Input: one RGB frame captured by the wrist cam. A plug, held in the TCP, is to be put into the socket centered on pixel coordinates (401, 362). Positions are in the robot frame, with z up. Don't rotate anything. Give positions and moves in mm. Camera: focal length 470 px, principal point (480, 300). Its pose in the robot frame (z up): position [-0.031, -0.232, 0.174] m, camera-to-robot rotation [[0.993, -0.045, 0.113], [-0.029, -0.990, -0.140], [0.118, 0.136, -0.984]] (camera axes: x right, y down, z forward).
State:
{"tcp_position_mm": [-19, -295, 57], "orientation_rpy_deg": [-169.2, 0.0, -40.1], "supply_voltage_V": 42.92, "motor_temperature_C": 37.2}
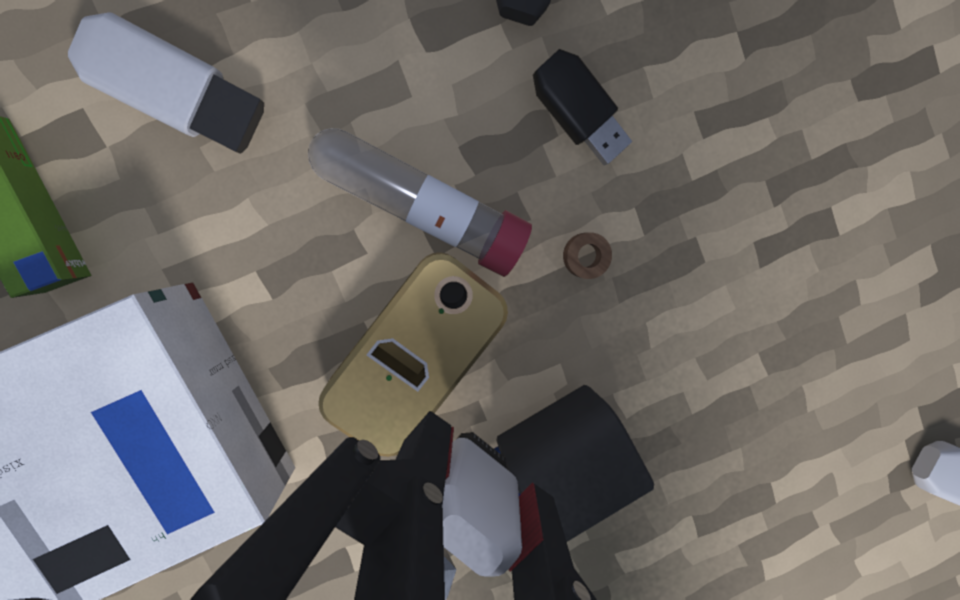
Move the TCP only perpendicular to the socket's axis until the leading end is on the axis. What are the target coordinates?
[-44, -267, 57]
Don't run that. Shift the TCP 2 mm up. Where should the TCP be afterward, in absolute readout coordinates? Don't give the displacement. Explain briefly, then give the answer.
Now at [-19, -295, 57]
Move by [0, 0, 2]
x: -19 + 0 = -19
y: -295 + 0 = -295
z: 57 + 2 = 59
So: [-19, -295, 59]
